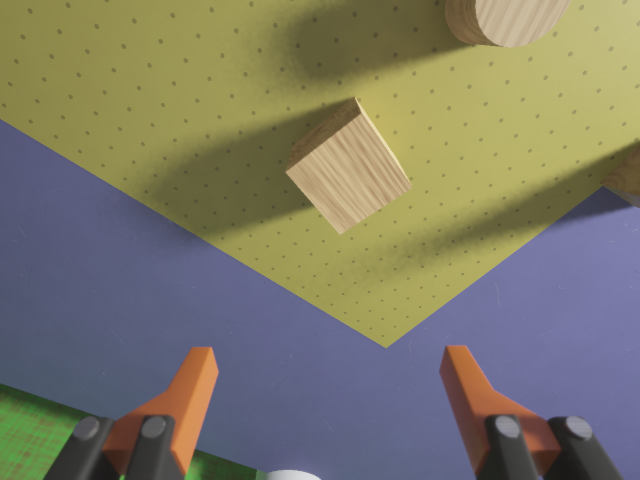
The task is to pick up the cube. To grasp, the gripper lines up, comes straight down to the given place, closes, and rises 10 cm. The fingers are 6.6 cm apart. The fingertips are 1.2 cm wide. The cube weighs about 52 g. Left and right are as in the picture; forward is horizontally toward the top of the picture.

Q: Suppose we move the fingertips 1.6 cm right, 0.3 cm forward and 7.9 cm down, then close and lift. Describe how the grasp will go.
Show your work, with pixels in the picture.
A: Open fingertips: (291, 222) and (427, 220)
Their height above the table: 5.5 cm
Way in: clear.
Between the pads: nothing. They close 1.1 cm short of it.
Answer: The fingers miss it, and close on air.
